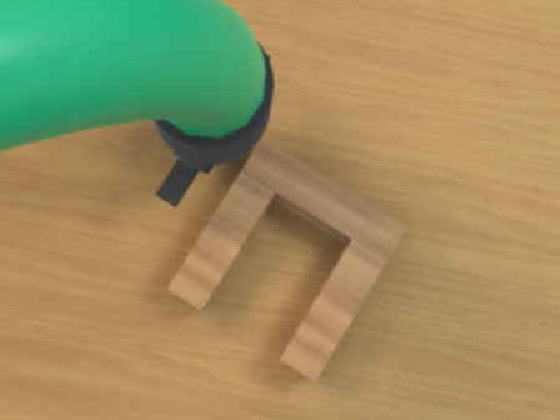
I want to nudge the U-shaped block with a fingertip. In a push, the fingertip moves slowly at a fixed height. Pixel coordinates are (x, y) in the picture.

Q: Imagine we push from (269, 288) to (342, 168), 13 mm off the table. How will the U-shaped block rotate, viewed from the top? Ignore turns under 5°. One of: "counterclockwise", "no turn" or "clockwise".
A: no turn
